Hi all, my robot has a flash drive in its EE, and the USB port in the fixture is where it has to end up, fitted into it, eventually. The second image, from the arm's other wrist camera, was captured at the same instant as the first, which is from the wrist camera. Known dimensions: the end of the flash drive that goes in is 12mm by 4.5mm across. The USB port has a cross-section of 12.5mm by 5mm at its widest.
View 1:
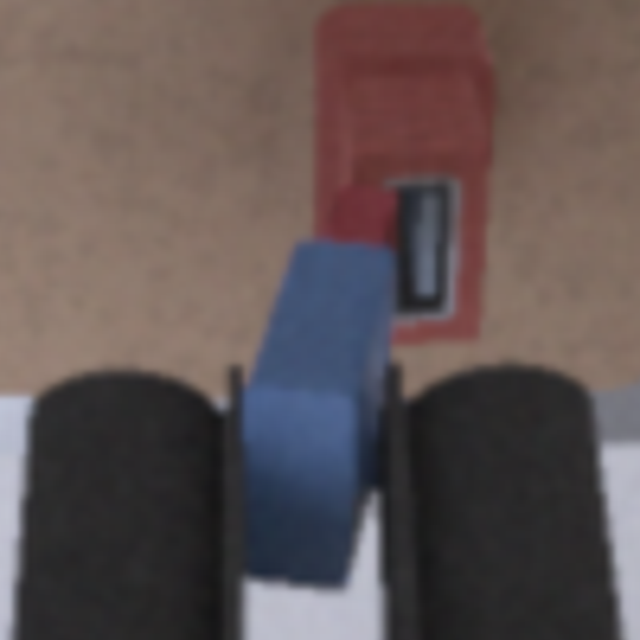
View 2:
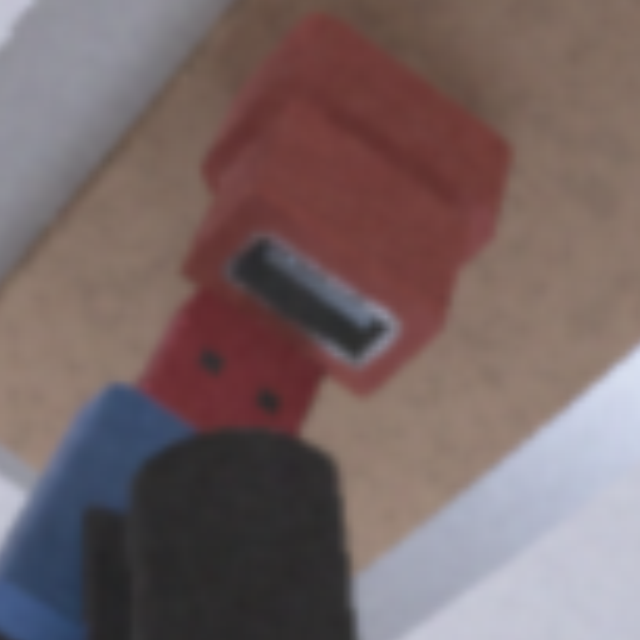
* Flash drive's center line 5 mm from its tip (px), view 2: (229, 386)
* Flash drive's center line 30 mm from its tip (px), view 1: (298, 491)
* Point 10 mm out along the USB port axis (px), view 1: (429, 321)
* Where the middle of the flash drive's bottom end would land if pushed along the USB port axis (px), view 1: (364, 234)
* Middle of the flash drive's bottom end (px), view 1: (366, 250)
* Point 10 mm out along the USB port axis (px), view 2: (278, 385)
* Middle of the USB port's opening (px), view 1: (417, 251)
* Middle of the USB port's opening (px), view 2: (310, 299)

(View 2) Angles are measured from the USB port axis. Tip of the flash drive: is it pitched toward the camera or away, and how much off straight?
Toward, 11°
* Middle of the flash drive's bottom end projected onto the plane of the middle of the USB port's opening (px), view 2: (261, 317)

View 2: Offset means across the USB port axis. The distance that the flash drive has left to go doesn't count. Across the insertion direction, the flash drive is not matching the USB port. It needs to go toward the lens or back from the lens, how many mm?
Toward the lens, 3.5 mm.

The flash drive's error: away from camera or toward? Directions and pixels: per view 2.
Away from the camera.
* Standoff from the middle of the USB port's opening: 2.5 mm
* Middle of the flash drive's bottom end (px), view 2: (253, 337)
